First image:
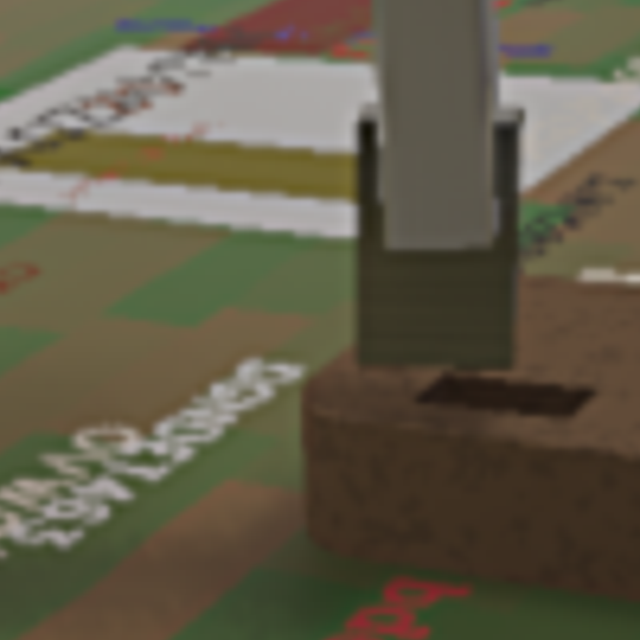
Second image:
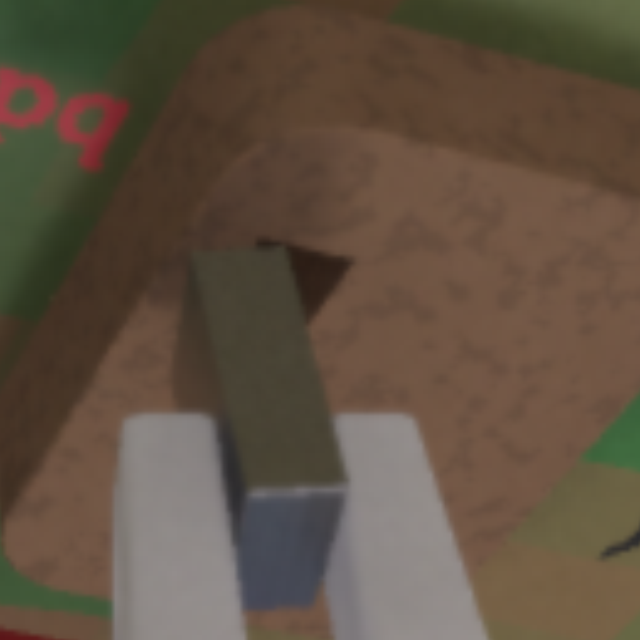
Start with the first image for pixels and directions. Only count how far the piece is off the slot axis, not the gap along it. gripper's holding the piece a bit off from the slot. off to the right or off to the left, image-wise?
to the left
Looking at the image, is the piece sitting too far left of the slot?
Yes
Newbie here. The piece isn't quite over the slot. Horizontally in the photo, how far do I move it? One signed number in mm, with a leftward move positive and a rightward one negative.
-6.2 mm
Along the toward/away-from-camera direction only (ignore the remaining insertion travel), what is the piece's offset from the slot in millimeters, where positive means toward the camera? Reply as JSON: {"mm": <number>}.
{"mm": 4.1}
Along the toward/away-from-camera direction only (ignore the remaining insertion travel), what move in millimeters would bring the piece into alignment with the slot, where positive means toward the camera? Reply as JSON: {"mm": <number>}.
{"mm": -4.1}
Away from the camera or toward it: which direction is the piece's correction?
Away from the camera.
